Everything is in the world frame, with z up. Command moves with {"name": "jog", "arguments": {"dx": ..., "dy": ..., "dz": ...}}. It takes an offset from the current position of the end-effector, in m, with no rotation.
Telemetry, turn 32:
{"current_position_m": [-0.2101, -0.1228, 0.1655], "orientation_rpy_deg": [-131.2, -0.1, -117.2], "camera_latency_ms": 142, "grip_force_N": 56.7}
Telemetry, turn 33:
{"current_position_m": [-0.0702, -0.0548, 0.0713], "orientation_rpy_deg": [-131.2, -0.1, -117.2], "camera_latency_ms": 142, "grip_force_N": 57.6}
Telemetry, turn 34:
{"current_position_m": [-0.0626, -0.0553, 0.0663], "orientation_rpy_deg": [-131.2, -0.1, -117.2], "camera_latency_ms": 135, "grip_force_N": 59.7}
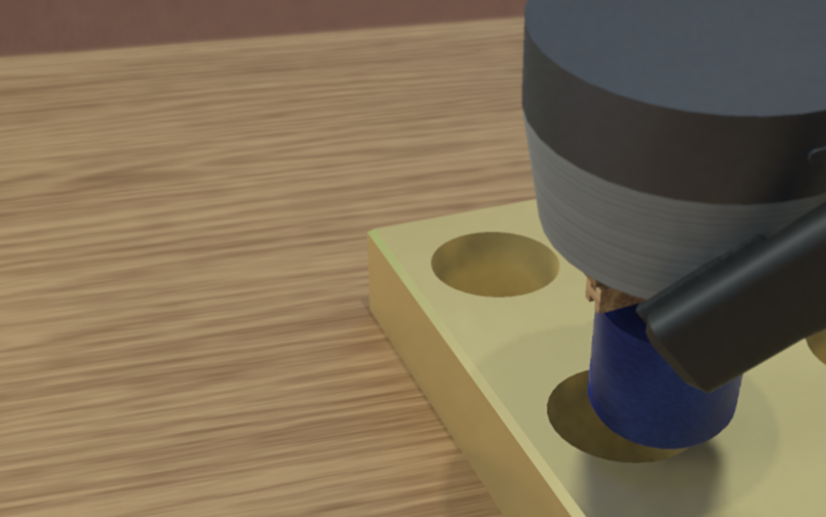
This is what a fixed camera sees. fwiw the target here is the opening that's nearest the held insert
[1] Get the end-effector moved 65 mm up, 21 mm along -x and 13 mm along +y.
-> {"name": "jog", "arguments": {"dx": -0.0210, "dy": 0.0130, "dz": 0.0650}}
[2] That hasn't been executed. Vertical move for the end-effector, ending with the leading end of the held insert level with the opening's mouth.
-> {"name": "jog", "arguments": {"dx": 0.0000, "dy": 0.0000, "dz": -0.0065}}
